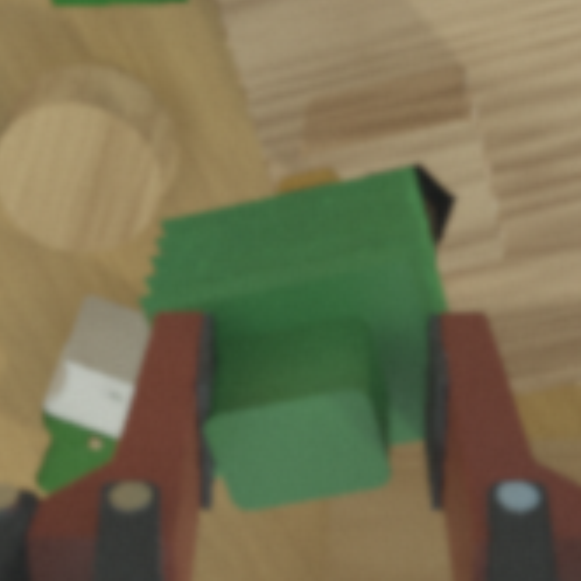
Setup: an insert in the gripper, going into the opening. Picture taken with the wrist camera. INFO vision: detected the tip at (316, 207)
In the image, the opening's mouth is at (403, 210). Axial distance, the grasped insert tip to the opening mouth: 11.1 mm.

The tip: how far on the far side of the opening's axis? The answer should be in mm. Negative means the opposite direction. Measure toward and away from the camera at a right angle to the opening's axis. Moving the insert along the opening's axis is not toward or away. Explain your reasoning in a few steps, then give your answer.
Tip at (316, 207), opening at (403, 210)
Gap along the axis ≈ 11.1 mm
Pushed straight in, it lands at (318, 179)
Its miss has a component of 29.3 px to the near side
Scale that way ≈ 4.7 px/mm
Offset = 29.3 / 4.7 = 6.2 mm
Final answer: -6.2
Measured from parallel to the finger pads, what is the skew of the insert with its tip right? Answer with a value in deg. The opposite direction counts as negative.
+2
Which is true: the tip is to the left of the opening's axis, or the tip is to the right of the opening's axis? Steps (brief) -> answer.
Tip at (316, 207), opening at (403, 210)
Gap along the axis ≈ 11.1 mm
Pushed straight in, it lands at (318, 179)
Its miss has a component of 85.0 px left
Scale that way ≈ 5.34 px/mm
Offset = 85.0 / 5.34 = 15.9 mm
Final answer: left
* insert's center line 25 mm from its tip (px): (311, 281)
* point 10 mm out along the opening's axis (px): (404, 236)
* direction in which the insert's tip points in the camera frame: [0.04, -0.47, 0.88]
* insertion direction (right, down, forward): [0.04, -0.46, 0.88]
